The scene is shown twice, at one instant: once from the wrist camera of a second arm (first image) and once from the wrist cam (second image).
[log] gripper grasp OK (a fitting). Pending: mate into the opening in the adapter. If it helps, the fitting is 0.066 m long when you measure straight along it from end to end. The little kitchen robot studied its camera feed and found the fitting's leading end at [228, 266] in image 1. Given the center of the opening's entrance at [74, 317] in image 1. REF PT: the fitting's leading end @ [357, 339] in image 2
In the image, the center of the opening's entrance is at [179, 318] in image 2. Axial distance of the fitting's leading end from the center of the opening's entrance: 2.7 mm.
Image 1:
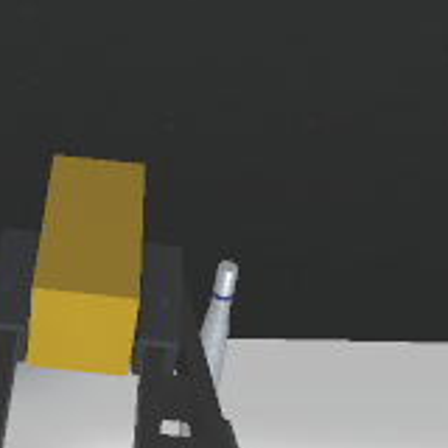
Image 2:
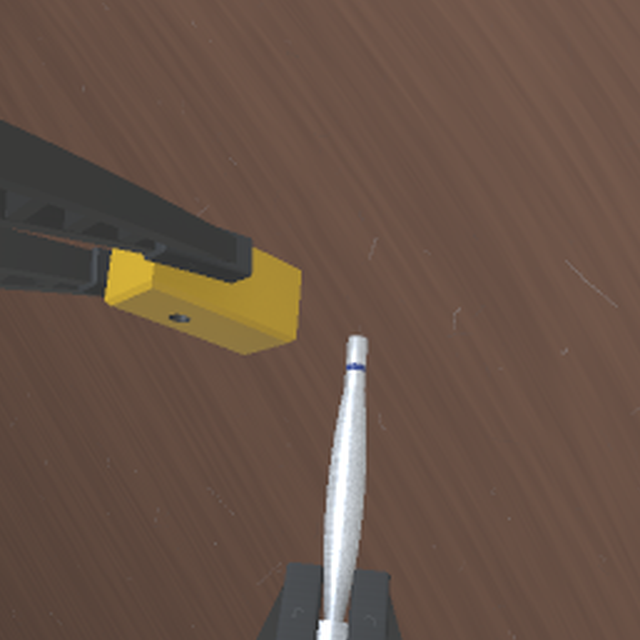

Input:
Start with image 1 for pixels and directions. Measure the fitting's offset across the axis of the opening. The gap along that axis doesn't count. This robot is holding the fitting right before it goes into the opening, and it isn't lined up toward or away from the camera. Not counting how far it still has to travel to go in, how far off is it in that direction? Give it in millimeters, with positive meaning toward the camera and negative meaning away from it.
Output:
-23 mm
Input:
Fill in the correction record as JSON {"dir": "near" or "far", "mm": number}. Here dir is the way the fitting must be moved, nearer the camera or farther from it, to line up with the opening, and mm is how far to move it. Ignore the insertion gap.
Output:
{"dir": "near", "mm": 23}
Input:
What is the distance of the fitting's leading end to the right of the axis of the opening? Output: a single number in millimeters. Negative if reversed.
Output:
24
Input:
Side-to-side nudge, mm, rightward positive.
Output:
-24 mm
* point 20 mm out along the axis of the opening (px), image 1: [65, 405]
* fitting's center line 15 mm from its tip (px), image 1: [214, 330]
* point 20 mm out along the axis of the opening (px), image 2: [167, 418]
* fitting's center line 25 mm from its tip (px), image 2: [347, 471]
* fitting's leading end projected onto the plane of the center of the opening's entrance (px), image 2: [358, 325]
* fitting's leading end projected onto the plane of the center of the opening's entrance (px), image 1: [231, 254]
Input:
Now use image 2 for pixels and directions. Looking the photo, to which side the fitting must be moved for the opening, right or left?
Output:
Left
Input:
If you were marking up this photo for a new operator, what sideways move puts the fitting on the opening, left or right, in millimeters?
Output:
Left, 33 mm
